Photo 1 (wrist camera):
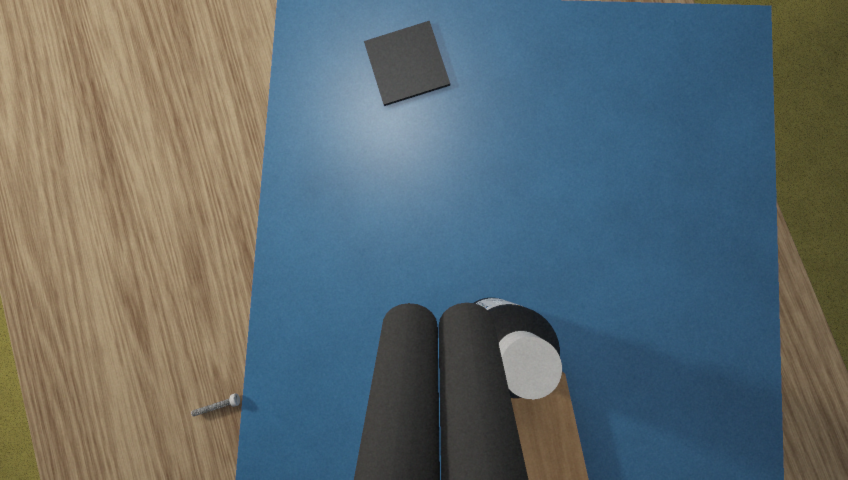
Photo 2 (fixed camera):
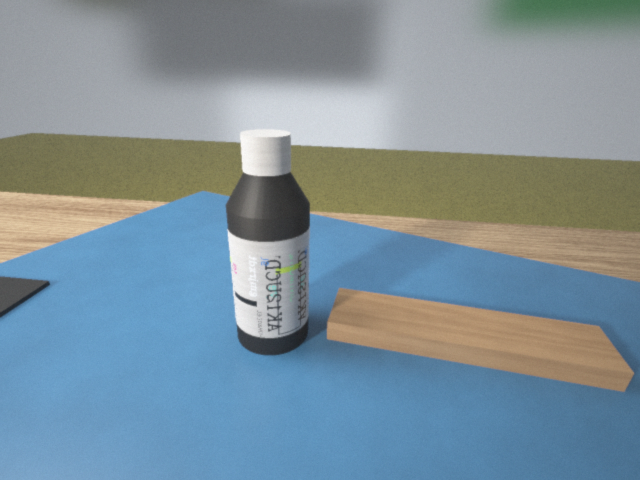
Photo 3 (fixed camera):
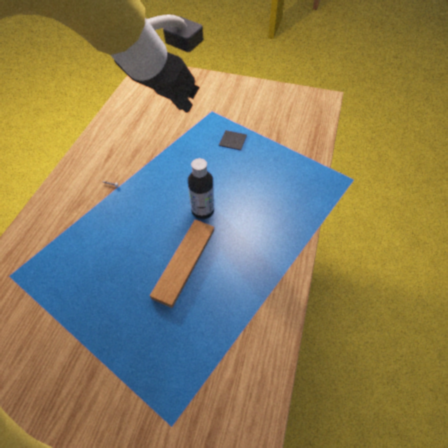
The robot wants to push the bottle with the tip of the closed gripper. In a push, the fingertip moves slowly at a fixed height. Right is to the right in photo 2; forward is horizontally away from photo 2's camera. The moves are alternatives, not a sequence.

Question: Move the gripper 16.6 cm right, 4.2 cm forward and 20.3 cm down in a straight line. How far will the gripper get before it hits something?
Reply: All the way

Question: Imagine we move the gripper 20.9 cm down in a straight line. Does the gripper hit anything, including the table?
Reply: Yes

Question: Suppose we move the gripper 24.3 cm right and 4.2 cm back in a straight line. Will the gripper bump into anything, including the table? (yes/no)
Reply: no
